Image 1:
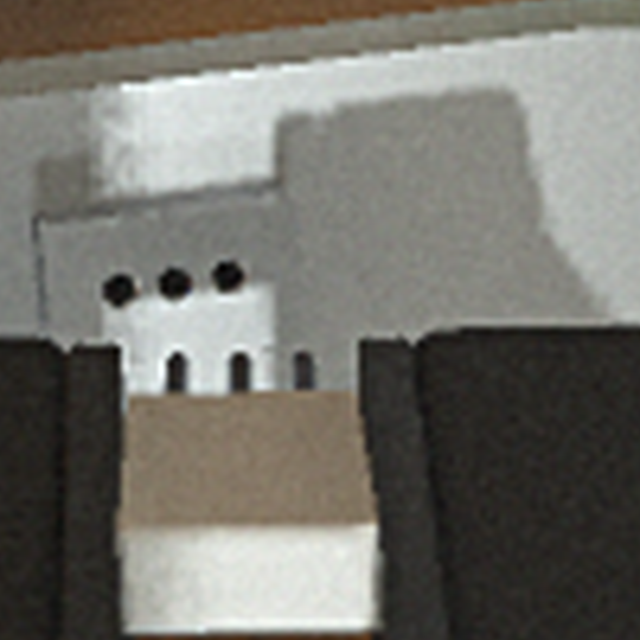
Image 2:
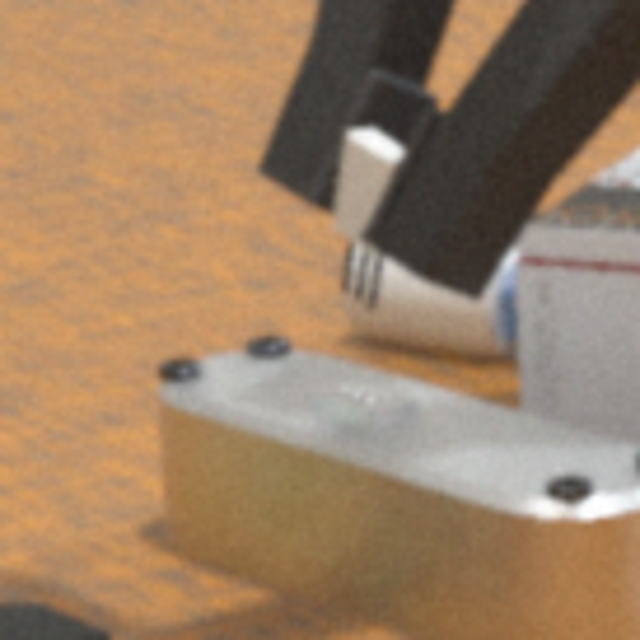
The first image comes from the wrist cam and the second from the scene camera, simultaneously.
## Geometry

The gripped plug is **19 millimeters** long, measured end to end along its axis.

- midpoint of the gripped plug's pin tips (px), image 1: [239, 363]
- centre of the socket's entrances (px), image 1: [175, 283]
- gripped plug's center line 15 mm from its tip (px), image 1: [247, 527]
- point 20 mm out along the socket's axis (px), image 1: [299, 433]
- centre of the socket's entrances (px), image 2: [363, 396]
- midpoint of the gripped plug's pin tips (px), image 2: [358, 300]
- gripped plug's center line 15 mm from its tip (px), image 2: [376, 179]
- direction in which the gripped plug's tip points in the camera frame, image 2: [-0.18, 0.86, 0.47]
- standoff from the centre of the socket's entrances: 11 mm
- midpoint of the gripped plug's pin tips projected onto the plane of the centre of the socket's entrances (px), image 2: [363, 396]
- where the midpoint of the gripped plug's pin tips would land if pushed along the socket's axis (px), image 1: [175, 285]
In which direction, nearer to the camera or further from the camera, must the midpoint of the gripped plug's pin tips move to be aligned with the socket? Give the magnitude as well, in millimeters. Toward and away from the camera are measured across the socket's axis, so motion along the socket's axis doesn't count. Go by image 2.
0 mm
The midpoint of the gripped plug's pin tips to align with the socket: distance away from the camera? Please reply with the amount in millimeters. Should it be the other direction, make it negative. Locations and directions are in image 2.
0
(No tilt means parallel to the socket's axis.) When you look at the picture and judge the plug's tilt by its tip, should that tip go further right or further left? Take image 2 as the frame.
The tip should go further right.
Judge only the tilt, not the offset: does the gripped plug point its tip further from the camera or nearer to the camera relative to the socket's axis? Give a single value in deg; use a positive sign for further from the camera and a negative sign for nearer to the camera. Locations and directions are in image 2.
9.5
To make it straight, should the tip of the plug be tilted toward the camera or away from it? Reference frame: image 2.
The tip should be tilted 9.5° toward the camera.
